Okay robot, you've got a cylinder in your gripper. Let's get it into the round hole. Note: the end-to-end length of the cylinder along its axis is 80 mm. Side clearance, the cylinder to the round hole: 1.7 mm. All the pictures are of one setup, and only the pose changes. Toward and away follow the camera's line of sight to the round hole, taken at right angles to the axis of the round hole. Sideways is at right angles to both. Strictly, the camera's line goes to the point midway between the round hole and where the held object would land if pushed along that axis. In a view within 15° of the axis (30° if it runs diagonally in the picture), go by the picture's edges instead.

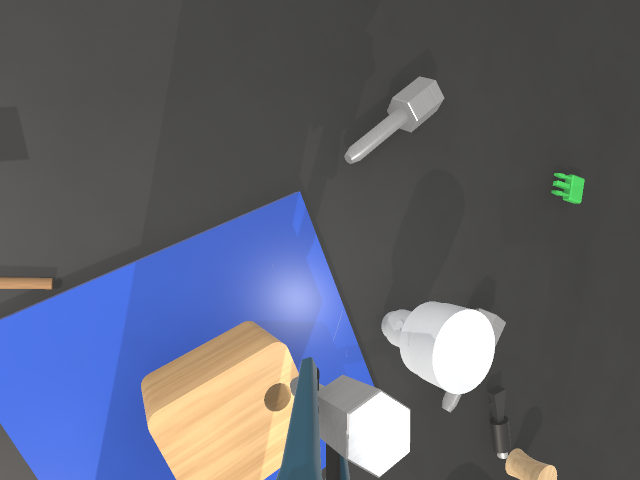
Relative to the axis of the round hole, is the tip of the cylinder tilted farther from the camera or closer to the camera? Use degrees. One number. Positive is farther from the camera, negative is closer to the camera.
11
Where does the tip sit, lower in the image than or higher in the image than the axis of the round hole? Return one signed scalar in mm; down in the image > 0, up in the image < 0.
-10

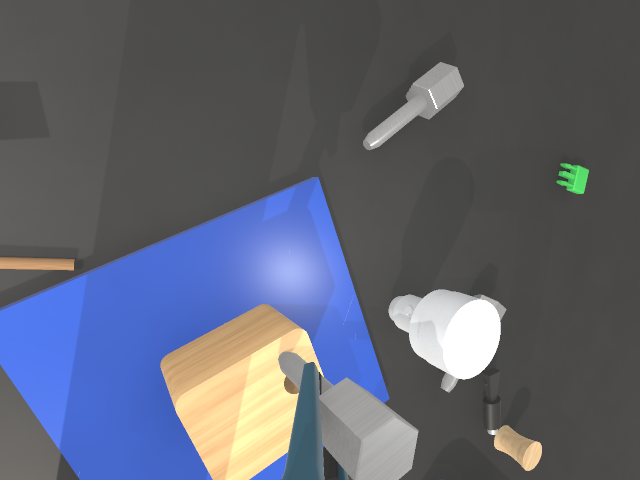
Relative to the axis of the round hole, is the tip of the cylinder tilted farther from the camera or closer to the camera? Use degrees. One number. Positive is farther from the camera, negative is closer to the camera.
0
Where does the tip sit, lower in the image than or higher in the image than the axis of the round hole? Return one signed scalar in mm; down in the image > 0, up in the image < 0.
-4

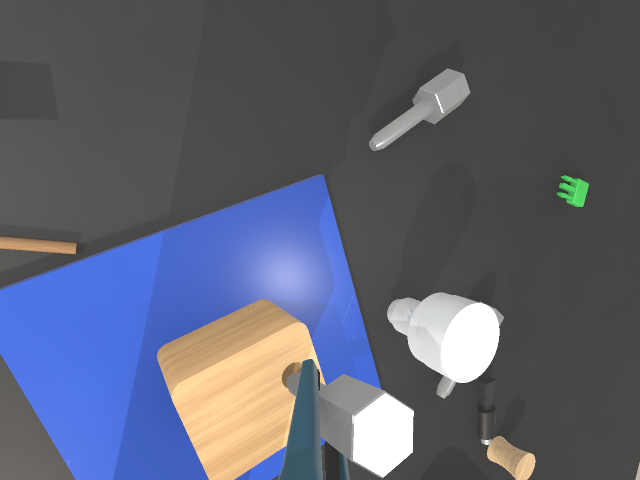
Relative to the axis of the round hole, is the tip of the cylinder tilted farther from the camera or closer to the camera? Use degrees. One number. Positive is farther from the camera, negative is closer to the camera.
13
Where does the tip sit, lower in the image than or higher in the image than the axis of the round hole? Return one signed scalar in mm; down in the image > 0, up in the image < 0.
2

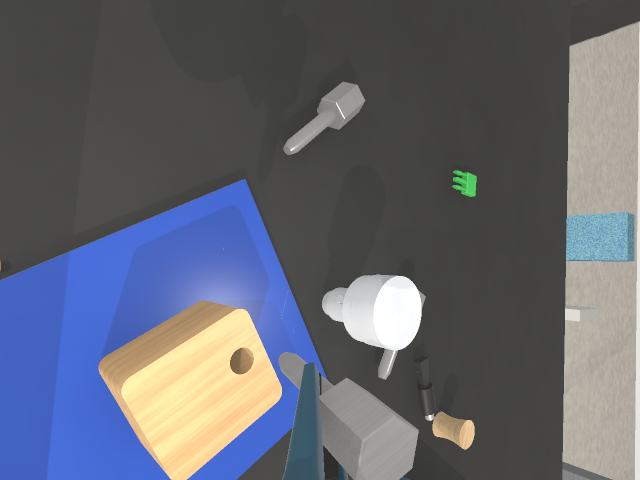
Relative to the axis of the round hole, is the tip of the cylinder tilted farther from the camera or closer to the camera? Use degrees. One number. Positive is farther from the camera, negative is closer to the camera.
5
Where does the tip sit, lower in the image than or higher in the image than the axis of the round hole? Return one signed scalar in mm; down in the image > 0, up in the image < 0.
-8

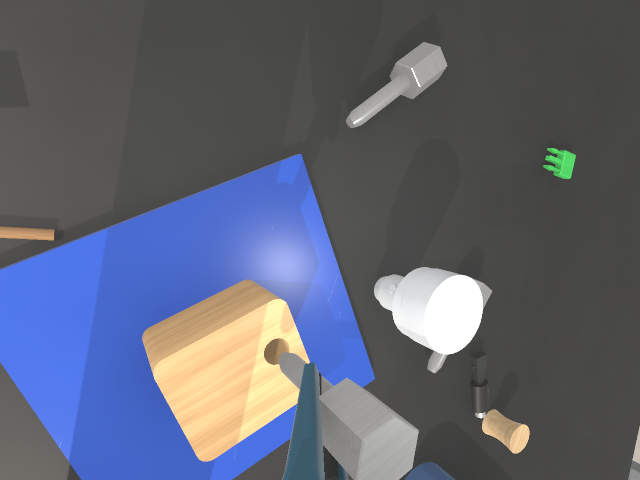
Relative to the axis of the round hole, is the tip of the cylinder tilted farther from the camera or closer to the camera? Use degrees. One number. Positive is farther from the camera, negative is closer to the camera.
0
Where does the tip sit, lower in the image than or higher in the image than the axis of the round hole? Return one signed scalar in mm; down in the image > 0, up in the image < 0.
0
